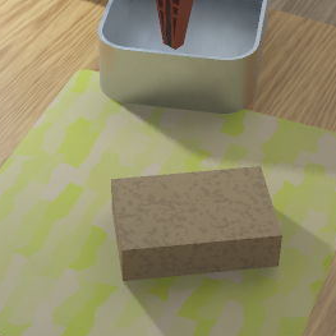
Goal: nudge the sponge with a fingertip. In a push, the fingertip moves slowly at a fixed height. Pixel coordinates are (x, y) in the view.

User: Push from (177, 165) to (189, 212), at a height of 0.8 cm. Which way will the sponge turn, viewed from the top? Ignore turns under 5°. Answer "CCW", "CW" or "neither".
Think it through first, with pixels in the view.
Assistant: In the view, it goes mostly down.
The center of mass is at (193, 222). Projected to the push's height, it's at (193, 229).
The push's line passes through the center of mass.
Pushing down, through the center of mass, slides it with almost no turn.
Answer: neither
